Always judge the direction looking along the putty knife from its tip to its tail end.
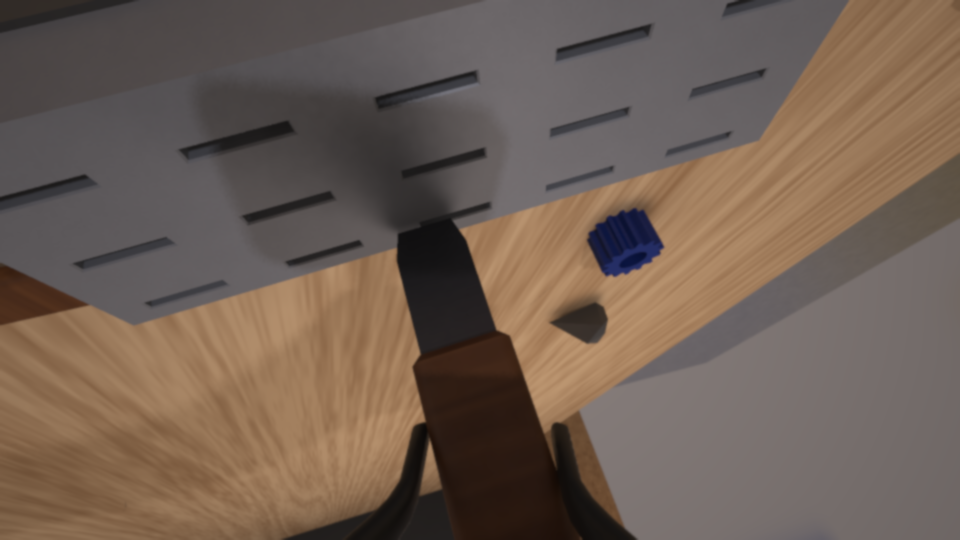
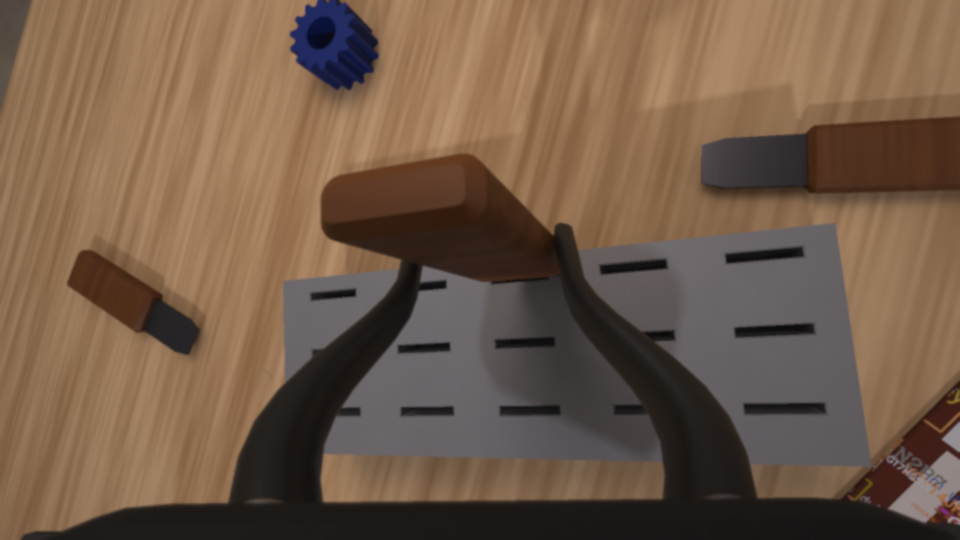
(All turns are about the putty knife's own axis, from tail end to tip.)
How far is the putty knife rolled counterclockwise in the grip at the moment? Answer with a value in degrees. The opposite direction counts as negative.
-3

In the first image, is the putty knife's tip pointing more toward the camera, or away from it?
away

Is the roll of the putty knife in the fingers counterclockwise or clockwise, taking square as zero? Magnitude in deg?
3 deg clockwise
